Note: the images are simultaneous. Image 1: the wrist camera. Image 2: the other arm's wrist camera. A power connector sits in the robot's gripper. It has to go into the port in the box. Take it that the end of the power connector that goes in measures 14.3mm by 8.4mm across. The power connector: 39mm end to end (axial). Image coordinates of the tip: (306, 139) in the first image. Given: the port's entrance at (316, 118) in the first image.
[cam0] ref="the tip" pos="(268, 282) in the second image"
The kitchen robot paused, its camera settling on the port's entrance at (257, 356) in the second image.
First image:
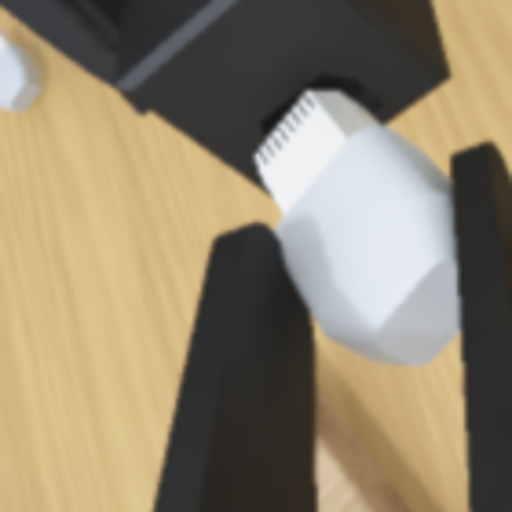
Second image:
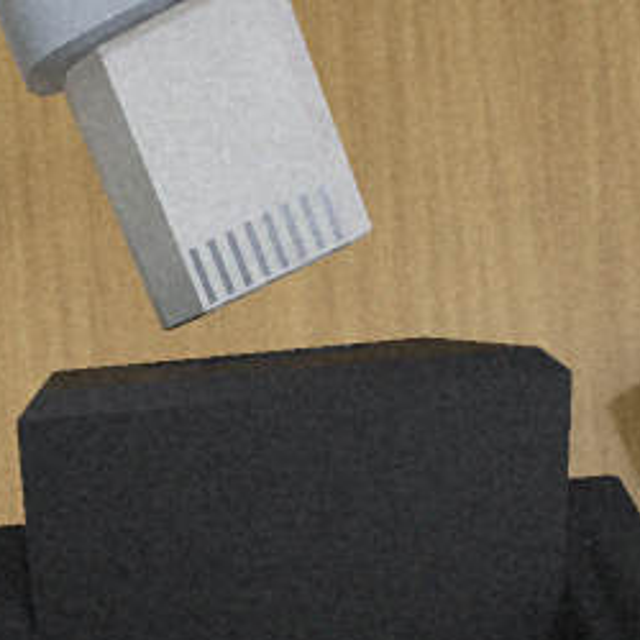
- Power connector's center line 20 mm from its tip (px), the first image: (364, 219)
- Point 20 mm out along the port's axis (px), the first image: (328, 232)
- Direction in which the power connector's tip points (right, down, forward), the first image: [-0.32, -0.52, 0.80]
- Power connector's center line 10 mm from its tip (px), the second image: (209, 131)
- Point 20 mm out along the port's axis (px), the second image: (246, 26)
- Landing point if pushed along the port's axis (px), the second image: (270, 356)
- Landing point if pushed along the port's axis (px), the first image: (303, 115)
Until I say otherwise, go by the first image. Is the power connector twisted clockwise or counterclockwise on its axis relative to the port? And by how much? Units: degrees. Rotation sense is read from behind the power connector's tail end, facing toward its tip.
Counterclockwise, 3°
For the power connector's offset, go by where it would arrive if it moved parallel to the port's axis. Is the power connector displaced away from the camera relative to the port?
No
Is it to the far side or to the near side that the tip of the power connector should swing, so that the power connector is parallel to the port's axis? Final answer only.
Near side
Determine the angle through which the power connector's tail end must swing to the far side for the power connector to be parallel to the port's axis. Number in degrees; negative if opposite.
13
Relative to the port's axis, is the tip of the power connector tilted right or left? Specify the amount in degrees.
Left, 16°
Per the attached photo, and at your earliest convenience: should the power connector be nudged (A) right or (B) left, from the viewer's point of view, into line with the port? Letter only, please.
A
